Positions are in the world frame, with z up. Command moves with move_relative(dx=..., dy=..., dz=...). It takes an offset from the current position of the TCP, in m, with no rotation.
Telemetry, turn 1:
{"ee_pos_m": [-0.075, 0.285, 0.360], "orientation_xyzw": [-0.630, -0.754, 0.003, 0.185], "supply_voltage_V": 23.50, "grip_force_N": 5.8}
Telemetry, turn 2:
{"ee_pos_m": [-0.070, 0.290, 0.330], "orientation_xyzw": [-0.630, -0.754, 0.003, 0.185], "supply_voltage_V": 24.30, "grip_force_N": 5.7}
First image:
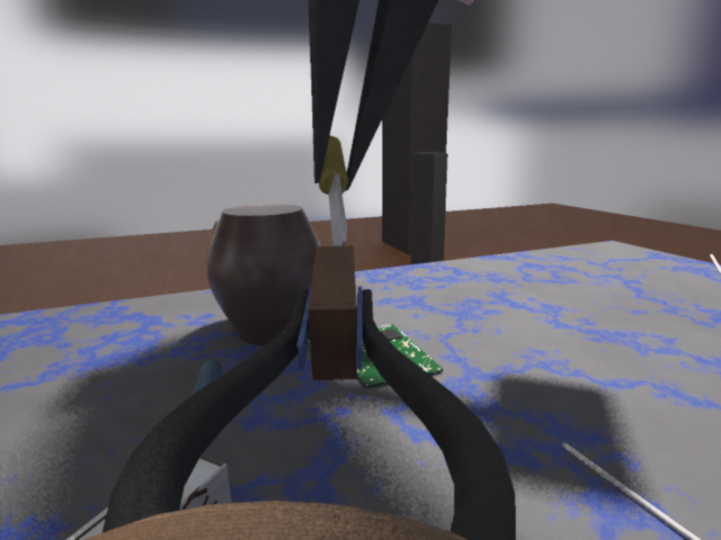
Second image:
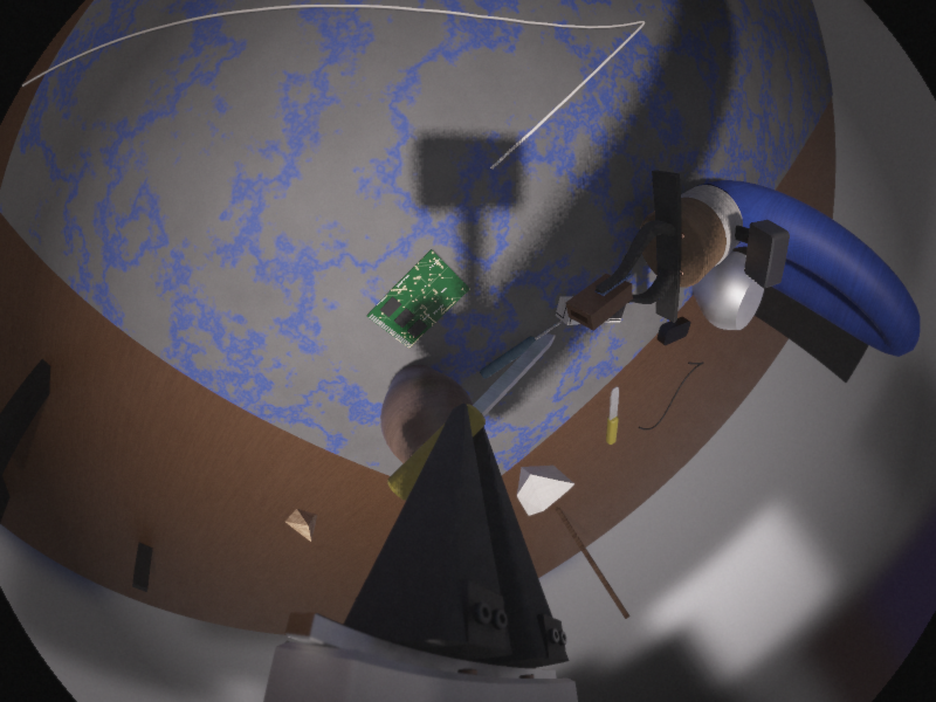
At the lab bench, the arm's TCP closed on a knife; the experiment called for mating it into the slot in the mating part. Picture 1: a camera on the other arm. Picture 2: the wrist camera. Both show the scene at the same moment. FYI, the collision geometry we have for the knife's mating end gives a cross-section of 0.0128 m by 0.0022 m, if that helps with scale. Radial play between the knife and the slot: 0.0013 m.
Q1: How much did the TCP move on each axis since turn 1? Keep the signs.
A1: [0.005, 0.005, -0.030]
